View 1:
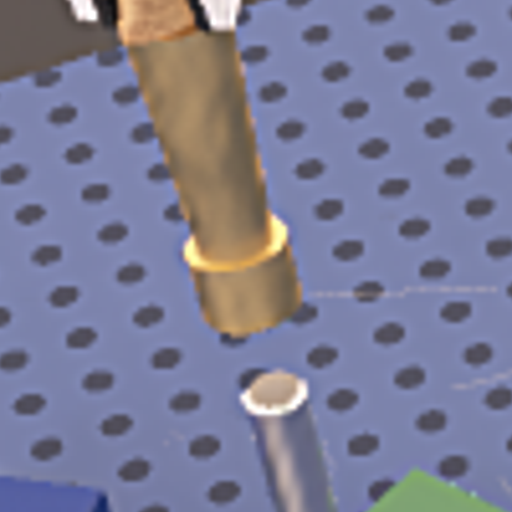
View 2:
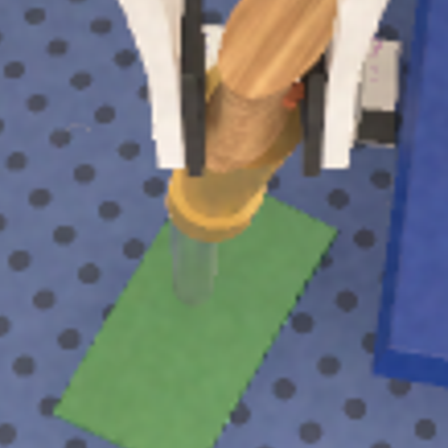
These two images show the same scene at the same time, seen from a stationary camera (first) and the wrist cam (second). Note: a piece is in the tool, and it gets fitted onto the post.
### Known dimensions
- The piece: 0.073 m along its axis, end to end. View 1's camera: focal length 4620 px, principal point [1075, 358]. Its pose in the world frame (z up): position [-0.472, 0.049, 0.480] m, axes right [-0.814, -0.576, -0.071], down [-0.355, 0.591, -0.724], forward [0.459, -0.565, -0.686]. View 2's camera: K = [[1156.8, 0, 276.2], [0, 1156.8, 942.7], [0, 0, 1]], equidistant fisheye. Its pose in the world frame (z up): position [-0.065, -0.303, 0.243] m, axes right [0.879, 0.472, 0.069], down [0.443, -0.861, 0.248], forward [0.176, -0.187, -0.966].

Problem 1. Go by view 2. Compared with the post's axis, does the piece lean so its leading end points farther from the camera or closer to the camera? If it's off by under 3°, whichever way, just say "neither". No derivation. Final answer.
farther

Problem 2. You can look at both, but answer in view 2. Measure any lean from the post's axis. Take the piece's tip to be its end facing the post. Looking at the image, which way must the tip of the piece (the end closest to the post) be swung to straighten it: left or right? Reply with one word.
right

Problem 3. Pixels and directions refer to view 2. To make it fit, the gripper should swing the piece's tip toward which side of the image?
Right

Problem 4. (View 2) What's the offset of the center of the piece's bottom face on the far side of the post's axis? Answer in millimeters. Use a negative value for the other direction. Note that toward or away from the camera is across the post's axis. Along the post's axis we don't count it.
-6

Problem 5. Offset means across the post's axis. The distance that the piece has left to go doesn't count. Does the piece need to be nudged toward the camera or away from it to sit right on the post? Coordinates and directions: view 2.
Away from it
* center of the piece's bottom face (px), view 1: [253, 307]
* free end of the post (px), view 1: [274, 390]
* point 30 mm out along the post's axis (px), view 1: [229, 223]
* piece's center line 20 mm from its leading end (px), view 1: [219, 181]
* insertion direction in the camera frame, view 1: [0.07, 0.72, 0.69]
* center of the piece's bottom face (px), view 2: [211, 202]
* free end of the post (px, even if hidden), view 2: [194, 187]
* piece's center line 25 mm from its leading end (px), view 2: [227, 159]
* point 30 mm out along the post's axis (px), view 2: [194, 107]
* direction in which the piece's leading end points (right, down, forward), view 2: [-0.14, -0.38, 0.91]
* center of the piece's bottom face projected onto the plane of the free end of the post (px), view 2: [210, 222]
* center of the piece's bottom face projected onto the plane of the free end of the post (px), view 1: [266, 356]

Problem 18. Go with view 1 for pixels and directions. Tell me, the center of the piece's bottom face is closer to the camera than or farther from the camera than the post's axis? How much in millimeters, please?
7 mm farther

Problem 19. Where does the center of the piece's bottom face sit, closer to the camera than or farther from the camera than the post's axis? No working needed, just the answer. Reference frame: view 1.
farther
